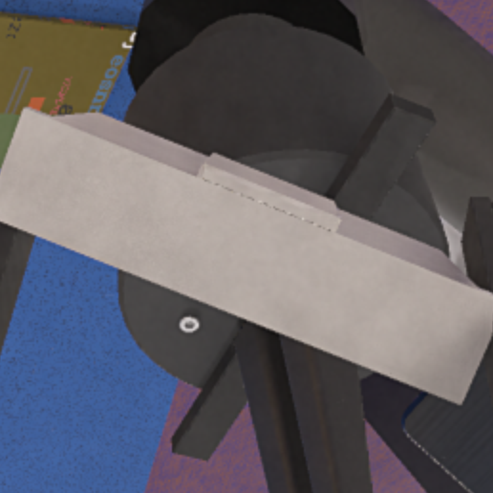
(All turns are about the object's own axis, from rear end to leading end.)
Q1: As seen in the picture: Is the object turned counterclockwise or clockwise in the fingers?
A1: clockwise

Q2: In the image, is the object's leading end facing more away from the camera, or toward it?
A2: away

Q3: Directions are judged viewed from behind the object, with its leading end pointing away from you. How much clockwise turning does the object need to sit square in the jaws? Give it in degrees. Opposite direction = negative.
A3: -19

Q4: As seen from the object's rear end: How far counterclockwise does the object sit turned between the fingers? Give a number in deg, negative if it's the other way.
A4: -19

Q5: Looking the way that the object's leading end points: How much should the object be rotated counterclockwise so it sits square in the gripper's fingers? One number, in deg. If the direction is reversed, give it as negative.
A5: 19
